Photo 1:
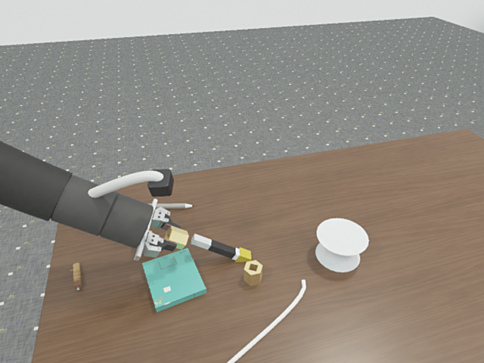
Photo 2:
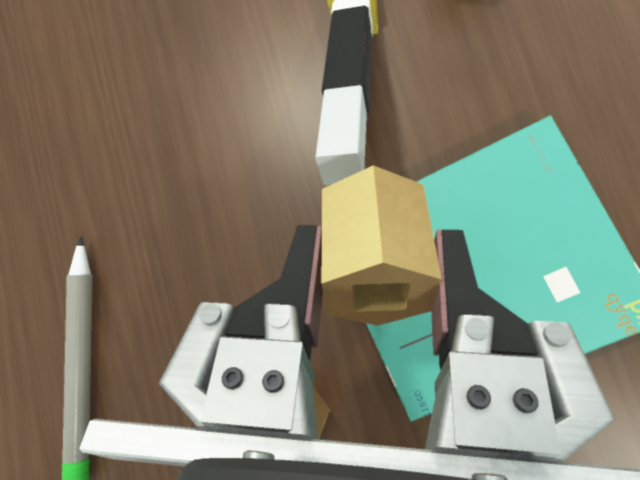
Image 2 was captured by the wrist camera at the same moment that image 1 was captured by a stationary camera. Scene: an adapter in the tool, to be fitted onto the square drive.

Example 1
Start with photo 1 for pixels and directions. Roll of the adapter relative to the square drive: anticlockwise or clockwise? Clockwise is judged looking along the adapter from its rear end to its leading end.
clockwise

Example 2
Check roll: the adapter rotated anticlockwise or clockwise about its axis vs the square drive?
clockwise

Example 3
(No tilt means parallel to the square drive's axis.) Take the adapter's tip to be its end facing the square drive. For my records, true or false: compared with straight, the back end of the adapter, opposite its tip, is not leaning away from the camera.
True

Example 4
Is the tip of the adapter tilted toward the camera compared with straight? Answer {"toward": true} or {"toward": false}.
{"toward": false}

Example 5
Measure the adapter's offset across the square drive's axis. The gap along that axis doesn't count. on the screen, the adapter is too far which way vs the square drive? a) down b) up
a

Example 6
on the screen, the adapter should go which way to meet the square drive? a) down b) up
b

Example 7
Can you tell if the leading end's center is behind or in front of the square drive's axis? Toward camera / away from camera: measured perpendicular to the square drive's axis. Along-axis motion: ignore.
in front

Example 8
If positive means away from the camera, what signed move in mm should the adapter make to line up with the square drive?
+7.1 mm

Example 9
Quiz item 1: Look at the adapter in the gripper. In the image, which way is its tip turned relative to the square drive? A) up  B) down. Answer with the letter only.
A

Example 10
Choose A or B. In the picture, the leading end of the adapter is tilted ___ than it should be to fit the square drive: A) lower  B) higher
B
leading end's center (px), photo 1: (184, 240)
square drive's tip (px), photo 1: (193, 238)
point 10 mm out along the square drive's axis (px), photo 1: (187, 236)
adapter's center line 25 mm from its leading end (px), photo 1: (170, 235)
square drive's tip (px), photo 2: (340, 169)
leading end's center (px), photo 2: (371, 205)
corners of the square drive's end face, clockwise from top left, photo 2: (314, 156), (358, 152), (364, 182), (323, 185)
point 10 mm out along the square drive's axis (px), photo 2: (337, 195)
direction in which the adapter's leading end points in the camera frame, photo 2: [0.00, -0.80, 0.60]
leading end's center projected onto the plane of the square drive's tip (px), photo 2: (372, 166)
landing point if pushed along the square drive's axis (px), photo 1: (192, 243)

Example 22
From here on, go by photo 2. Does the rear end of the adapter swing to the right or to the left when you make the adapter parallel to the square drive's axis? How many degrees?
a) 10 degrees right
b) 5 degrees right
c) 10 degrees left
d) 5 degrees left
d

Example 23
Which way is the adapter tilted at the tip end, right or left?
Left
